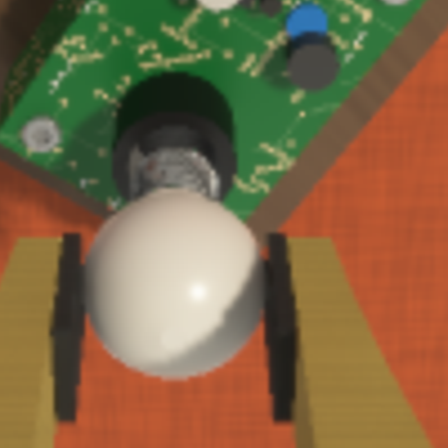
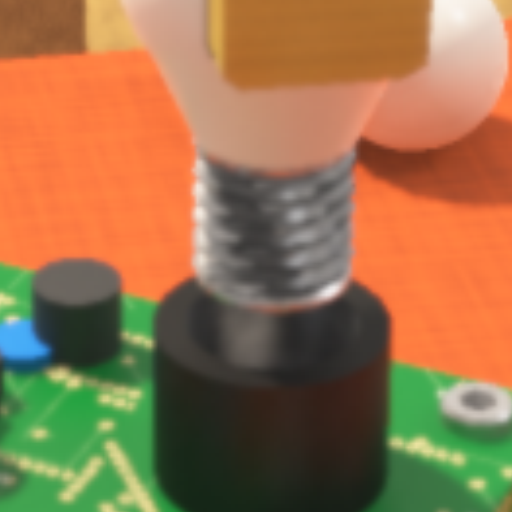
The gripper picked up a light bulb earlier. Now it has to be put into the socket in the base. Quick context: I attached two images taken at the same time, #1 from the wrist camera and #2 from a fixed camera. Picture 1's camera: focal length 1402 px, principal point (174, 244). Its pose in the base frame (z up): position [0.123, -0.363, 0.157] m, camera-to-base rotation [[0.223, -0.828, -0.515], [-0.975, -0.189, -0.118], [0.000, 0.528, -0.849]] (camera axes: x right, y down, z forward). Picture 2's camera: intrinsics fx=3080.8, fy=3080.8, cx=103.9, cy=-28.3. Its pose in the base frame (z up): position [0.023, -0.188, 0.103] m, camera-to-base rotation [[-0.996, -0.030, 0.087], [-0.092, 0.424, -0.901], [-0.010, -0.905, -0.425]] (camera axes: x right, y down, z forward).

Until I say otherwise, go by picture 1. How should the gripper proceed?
It's lined up and straight, so slide it straight in.
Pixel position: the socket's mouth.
(174, 167)
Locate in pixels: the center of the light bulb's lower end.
(174, 182)
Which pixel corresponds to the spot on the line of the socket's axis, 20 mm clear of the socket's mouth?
(174, 242)
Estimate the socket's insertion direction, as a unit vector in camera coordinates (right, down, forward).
[0.00, -0.53, 0.85]
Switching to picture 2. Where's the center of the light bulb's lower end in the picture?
(273, 273)
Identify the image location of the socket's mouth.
(272, 322)
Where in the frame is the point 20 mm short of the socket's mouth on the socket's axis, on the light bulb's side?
(276, 82)
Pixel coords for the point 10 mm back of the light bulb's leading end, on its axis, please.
(274, 153)
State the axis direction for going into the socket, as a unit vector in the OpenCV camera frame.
[0.01, 0.91, 0.42]
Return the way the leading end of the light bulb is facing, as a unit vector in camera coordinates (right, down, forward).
[0.01, 0.90, 0.43]
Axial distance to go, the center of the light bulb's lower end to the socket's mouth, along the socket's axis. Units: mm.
4.2 mm
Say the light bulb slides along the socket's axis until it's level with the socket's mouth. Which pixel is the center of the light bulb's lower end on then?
(272, 322)
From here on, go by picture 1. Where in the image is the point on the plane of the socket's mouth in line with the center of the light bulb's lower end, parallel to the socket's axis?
(174, 167)
